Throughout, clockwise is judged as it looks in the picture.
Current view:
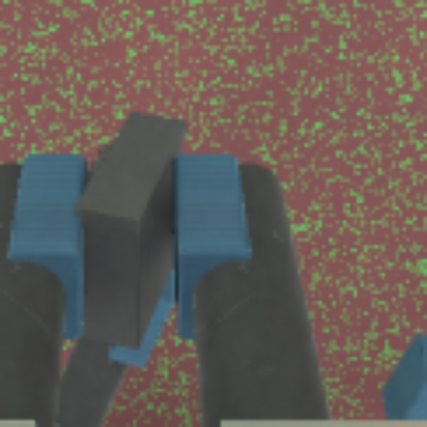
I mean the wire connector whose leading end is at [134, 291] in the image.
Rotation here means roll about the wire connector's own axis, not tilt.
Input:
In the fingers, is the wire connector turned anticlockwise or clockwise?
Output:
clockwise
